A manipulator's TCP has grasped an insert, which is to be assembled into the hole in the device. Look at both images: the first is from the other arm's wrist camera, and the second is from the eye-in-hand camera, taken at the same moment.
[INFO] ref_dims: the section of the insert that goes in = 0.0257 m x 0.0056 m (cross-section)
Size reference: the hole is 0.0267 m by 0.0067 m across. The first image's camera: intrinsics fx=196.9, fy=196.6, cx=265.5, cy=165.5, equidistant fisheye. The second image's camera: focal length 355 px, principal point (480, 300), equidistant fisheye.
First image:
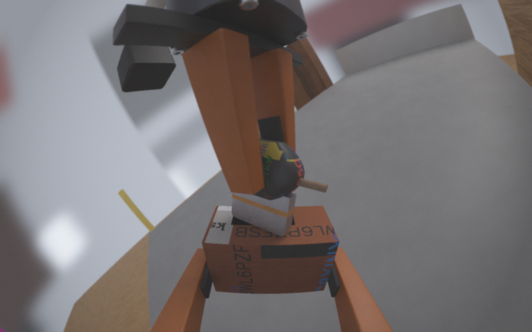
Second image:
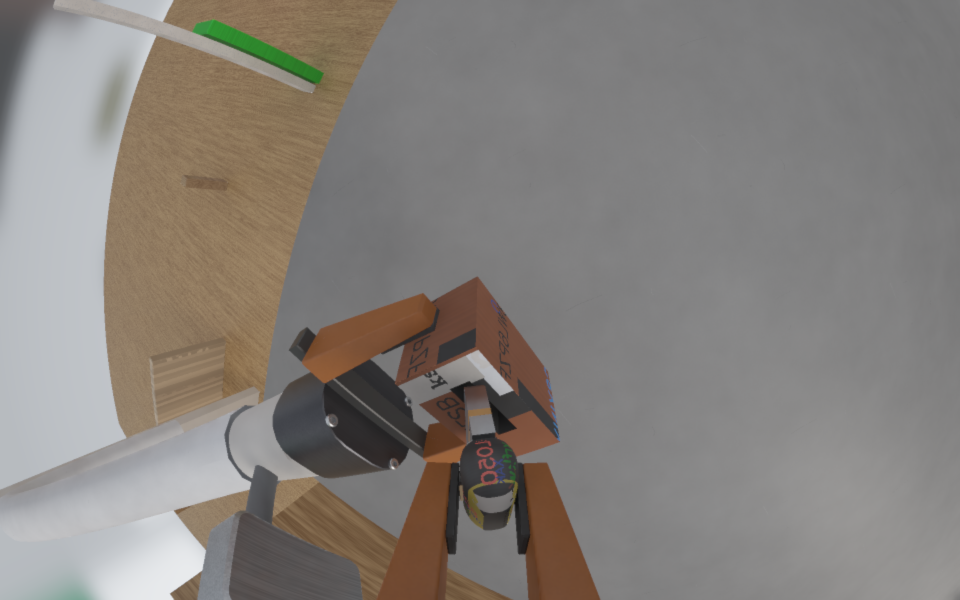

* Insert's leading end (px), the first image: (259, 223)
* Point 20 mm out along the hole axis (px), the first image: (262, 177)
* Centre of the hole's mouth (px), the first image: (263, 220)
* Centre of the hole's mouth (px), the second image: (485, 410)
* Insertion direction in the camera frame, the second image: [0.01, -0.57, 0.82]
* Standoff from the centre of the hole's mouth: 0.7 mm
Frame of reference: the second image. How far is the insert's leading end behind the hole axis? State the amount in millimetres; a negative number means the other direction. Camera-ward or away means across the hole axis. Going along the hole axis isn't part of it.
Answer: 0.4
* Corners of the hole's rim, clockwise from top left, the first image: (233, 215), (293, 215), (295, 225), (230, 224)
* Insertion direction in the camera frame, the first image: [0.00, 0.94, 0.35]
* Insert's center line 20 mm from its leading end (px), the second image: (485, 472)
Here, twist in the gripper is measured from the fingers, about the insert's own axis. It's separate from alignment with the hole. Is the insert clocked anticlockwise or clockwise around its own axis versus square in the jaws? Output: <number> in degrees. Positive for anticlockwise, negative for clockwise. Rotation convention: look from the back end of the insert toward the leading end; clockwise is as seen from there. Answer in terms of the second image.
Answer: 0
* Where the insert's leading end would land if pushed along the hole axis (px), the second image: (474, 411)
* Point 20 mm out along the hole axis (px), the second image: (485, 470)
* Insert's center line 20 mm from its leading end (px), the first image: (263, 177)
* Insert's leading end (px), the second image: (474, 413)
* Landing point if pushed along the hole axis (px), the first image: (259, 224)
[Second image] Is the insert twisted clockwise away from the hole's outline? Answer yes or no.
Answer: Yes
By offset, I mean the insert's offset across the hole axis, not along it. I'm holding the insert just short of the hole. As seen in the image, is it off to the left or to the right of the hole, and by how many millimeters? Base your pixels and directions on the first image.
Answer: To the left, 1.5 mm
